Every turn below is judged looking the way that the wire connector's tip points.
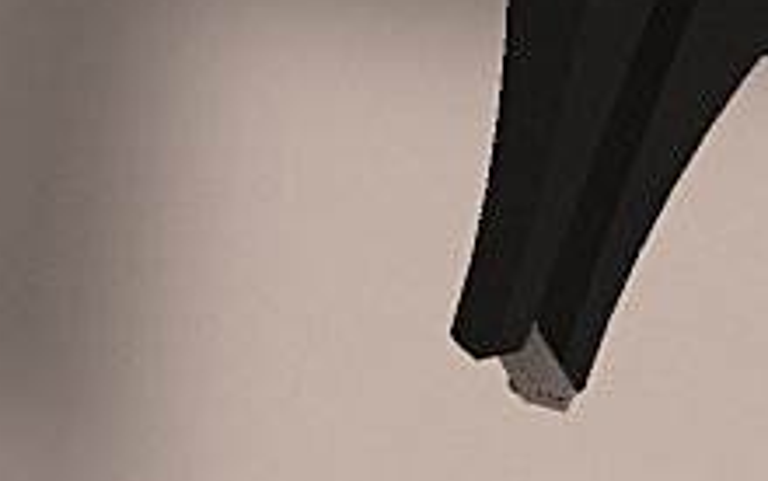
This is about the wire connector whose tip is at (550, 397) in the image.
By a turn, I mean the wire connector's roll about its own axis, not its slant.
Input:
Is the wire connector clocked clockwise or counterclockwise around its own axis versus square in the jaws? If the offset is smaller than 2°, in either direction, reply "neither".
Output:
clockwise
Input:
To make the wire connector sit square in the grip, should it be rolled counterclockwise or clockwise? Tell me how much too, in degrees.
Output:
counterclockwise, 21°
